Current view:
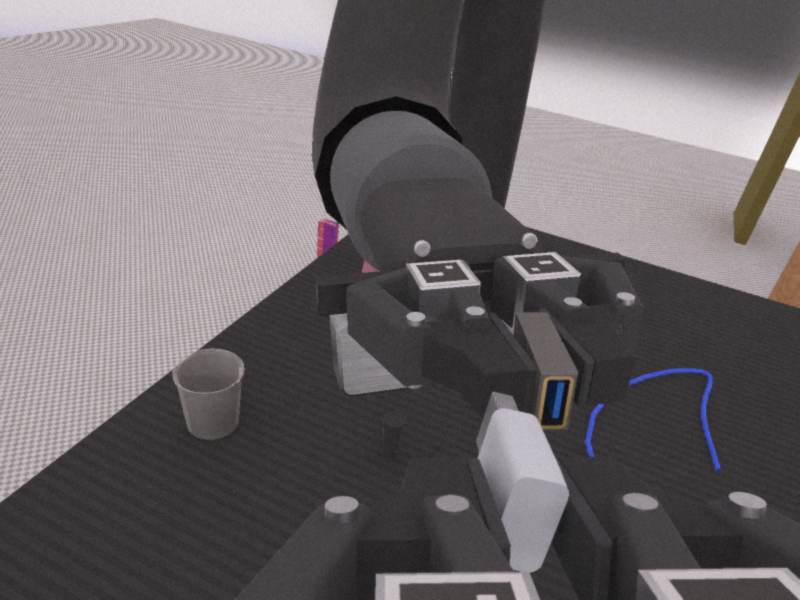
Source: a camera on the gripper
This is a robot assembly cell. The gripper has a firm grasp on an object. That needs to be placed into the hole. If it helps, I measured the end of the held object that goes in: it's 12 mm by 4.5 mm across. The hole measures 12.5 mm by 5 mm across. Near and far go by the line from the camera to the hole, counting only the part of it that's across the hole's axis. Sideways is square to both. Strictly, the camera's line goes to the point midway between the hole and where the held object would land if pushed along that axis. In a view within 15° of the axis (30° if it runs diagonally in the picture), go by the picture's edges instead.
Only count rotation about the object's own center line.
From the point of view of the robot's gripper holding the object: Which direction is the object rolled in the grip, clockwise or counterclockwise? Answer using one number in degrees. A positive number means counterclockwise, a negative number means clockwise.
-14
